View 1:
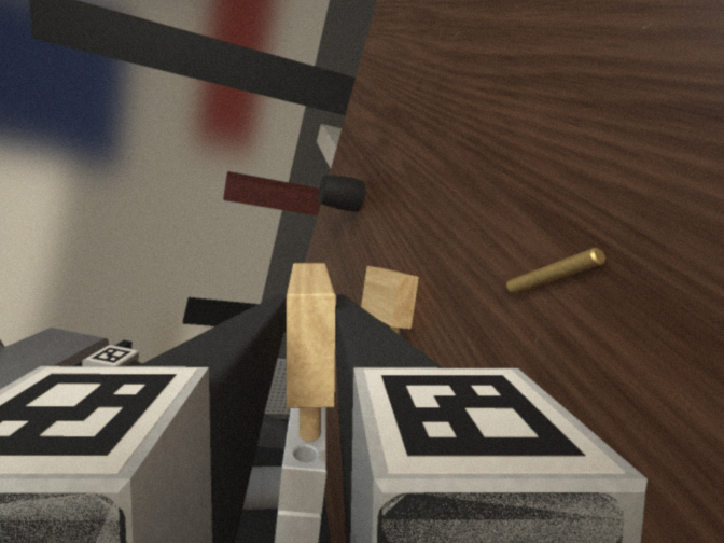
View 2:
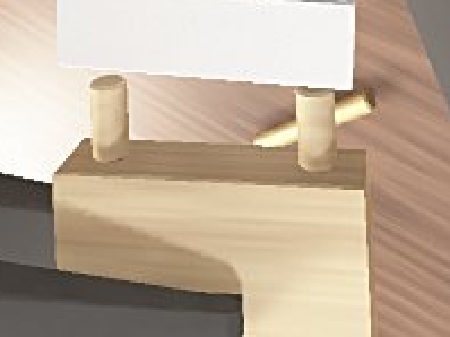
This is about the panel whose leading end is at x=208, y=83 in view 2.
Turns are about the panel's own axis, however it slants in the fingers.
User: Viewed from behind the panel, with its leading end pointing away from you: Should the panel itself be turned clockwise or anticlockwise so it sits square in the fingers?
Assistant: Clockwise

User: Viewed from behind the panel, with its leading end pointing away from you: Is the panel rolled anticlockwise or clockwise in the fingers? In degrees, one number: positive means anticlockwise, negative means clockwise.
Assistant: 2.7

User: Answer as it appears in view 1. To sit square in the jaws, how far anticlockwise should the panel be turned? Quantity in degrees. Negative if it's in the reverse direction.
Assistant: -2.7
